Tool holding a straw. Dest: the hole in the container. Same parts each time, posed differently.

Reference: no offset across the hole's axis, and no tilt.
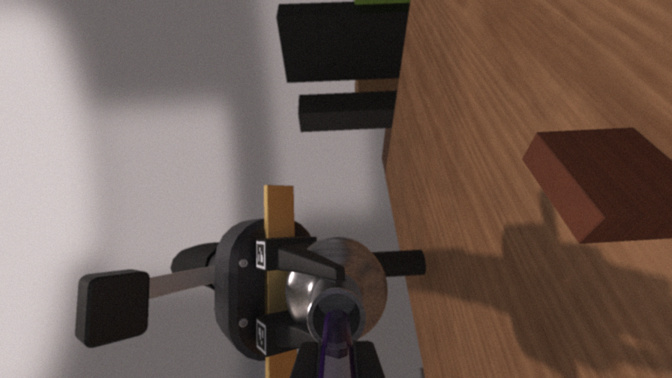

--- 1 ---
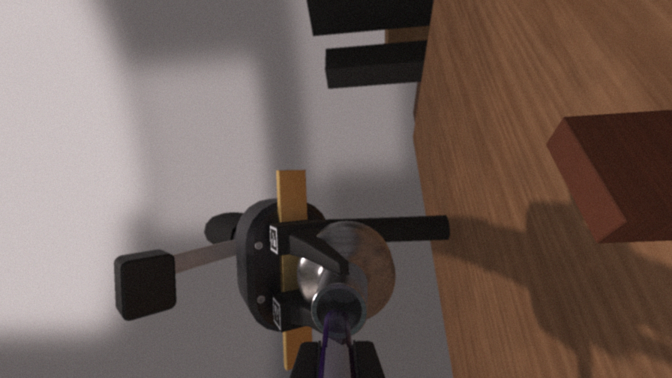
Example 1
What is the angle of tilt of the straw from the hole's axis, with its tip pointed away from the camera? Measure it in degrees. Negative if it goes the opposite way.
9

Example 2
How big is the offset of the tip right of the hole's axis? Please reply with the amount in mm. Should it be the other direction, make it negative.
-0.1

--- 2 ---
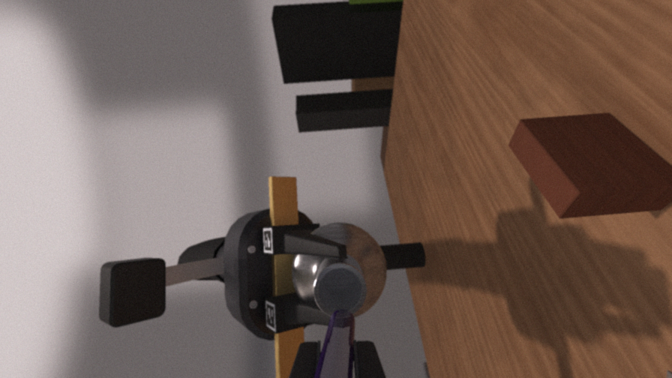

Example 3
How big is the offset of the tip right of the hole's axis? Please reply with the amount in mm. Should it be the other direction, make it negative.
0.1

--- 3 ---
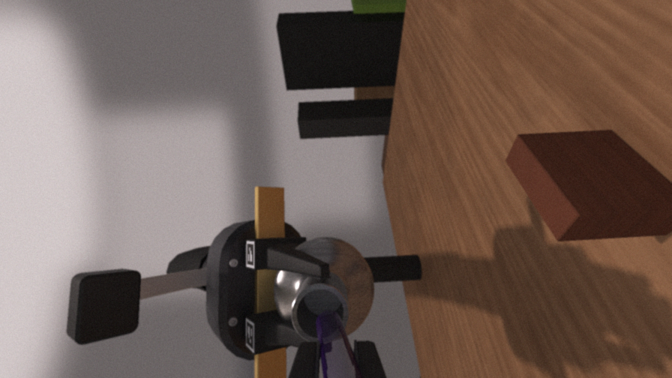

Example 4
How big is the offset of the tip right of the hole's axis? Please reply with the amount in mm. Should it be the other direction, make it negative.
3.9

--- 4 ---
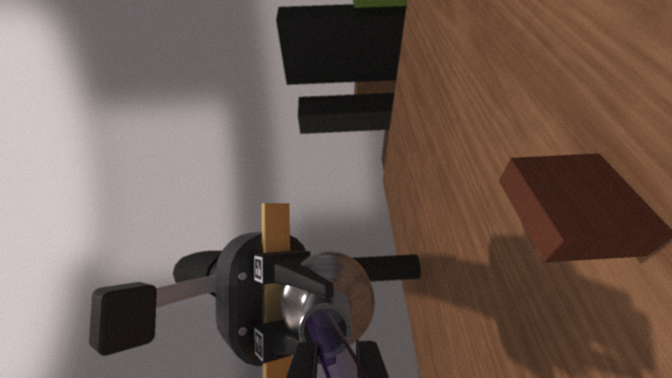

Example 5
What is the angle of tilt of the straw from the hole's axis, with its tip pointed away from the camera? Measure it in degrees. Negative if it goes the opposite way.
2

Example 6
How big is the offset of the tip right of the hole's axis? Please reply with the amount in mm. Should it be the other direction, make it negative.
-2.4

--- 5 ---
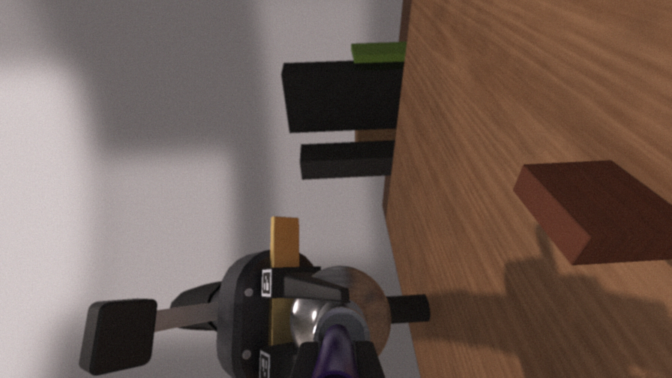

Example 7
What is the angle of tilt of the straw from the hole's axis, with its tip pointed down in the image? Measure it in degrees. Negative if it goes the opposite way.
5

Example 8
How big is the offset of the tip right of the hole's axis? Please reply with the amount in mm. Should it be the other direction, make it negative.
-1.9

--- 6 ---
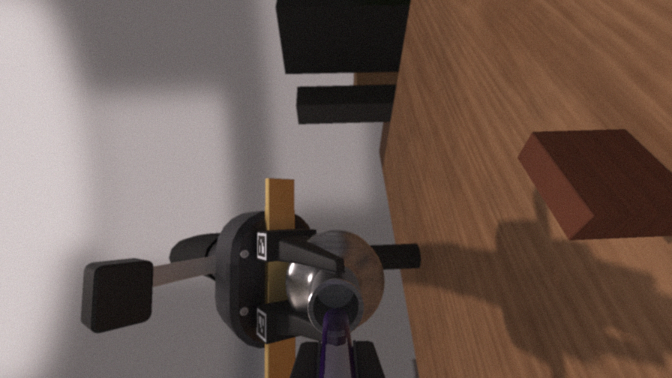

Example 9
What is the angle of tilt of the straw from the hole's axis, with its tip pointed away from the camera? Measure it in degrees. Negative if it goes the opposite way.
0

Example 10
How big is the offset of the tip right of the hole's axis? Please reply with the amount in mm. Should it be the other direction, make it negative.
-0.3

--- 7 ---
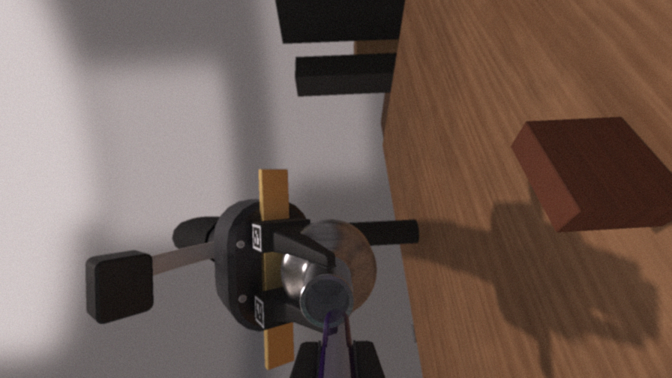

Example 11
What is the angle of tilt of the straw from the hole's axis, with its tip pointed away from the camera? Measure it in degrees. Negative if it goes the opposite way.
7

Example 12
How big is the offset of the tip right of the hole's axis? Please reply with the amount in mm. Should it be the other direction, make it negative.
4.2
